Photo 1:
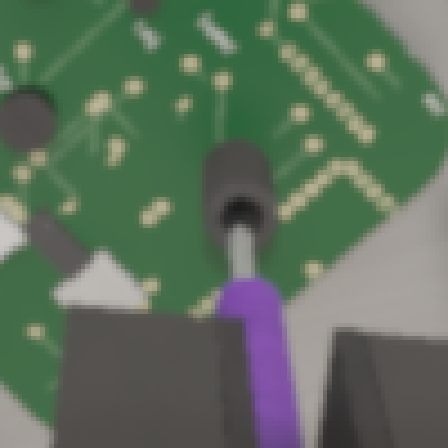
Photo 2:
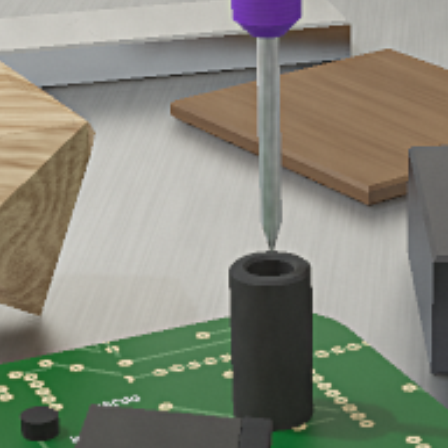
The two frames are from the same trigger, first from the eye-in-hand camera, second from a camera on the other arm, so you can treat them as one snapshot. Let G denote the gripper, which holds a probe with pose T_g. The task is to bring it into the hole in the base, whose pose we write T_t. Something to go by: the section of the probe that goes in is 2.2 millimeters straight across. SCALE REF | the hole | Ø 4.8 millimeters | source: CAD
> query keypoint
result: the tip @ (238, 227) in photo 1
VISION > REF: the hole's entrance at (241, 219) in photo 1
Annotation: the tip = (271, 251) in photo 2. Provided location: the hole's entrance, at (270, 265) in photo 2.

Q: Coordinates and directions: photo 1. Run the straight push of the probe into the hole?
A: Yes. It's lined up and straight, so slide it straight in.
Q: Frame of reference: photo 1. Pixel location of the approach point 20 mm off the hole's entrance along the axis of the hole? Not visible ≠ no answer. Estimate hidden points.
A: (249, 284)
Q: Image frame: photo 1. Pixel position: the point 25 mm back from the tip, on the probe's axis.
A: (248, 312)
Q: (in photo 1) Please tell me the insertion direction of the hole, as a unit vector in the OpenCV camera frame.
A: [0.06, -0.35, 0.94]
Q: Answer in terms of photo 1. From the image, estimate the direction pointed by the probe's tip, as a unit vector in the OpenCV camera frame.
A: [0.06, -0.35, 0.94]
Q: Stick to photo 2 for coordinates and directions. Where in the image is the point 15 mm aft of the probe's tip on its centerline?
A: (268, 108)
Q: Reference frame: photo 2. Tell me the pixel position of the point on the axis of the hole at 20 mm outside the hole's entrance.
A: (266, 75)
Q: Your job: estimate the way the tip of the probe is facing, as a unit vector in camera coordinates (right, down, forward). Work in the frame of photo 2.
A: [0.02, 0.89, 0.45]
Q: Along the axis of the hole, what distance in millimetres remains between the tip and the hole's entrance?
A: 1.8 mm
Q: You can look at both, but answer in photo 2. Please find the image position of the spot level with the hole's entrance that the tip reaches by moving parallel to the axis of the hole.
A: (272, 267)
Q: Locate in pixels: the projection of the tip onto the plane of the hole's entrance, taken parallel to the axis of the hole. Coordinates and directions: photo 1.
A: (238, 222)
